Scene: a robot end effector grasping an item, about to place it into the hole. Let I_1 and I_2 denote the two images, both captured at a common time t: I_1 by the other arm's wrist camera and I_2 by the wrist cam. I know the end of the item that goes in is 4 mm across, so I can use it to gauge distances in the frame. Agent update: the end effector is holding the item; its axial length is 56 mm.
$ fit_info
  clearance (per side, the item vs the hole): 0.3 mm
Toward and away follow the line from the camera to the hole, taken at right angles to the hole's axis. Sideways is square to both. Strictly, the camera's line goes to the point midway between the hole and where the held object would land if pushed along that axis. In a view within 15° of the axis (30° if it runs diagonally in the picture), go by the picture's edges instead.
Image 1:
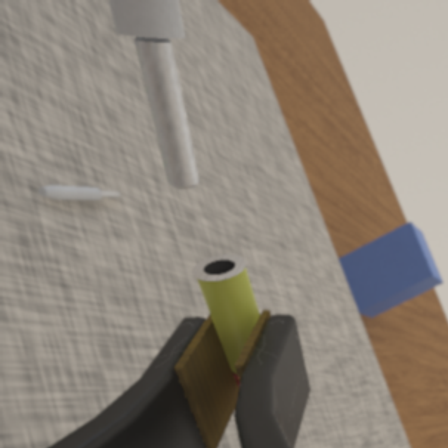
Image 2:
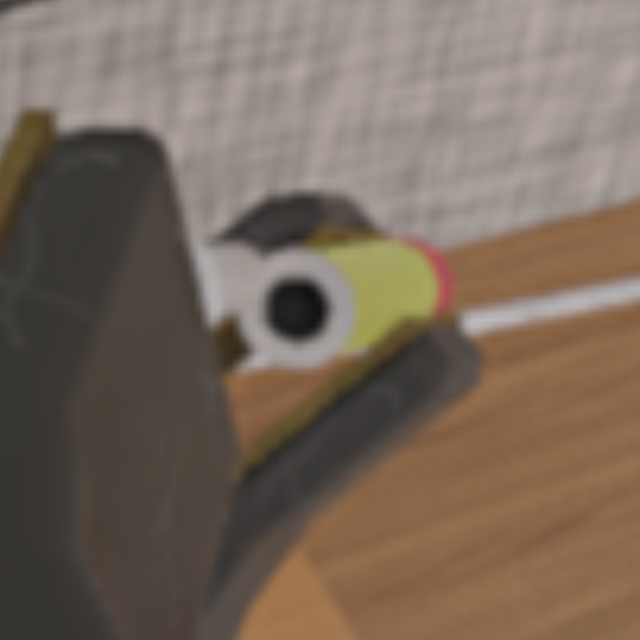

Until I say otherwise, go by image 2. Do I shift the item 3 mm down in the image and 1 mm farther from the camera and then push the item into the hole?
No. Tilt the item's back end 8 deg farther from the camera, pivoting on its tip. Then make that move, and guide it straight in.
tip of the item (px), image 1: (184, 186)
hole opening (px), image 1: (219, 267)
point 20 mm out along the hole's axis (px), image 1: (172, 129)
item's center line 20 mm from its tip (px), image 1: (147, 15)
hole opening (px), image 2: (297, 309)
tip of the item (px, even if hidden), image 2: (234, 276)
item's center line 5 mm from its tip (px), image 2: (213, 281)
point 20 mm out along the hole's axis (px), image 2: (170, 338)
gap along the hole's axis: 12 mm
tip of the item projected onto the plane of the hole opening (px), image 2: (303, 264)
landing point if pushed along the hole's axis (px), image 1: (210, 260)
